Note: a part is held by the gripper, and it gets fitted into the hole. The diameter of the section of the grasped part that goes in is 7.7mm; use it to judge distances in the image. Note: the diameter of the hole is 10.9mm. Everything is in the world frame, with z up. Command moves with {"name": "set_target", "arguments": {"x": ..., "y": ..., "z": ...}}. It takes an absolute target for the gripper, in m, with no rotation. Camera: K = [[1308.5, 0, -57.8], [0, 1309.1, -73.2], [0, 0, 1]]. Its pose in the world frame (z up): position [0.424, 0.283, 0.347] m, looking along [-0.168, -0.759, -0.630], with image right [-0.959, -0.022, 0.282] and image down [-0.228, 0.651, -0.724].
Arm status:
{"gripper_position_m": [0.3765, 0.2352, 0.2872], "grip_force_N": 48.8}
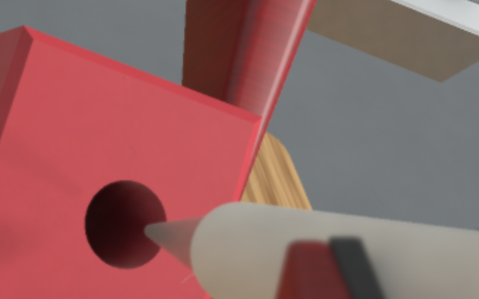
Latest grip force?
48.8 N

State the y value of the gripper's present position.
0.2352 m

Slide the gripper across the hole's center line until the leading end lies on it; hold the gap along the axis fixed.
{"name": "set_target", "arguments": {"x": 0.3763, "y": 0.2350, "z": 0.2874}}

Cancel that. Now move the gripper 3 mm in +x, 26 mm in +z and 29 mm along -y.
{"name": "set_target", "arguments": {"x": 0.3795, "y": 0.2062, "z": 0.3132}}
